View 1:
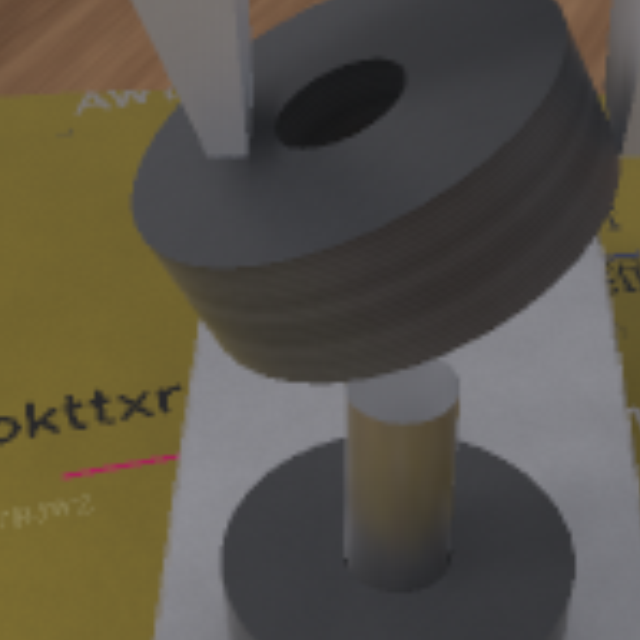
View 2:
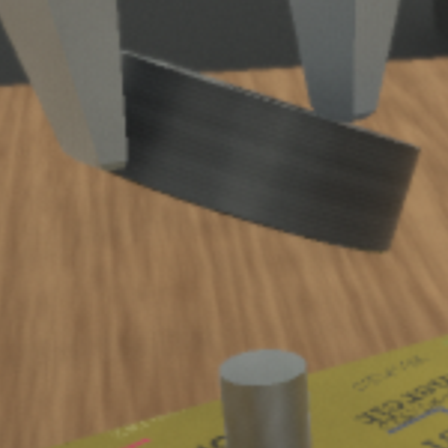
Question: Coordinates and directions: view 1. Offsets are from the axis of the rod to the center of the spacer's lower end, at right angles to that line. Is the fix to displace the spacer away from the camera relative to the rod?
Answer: Yes
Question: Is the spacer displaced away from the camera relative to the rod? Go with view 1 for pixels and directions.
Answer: No
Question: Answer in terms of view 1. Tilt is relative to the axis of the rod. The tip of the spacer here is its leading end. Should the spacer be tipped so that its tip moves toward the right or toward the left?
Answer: Its tip should move toward the left.
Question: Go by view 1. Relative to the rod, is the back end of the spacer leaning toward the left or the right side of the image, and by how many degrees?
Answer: Toward the left side, 25 degrees
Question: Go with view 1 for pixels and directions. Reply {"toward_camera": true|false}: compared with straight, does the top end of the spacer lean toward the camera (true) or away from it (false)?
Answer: {"toward_camera": true}
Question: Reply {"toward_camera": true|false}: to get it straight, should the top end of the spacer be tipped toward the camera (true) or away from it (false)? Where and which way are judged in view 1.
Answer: {"toward_camera": false}
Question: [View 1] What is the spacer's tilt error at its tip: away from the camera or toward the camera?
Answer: The tip is off by 3° away from the camera.
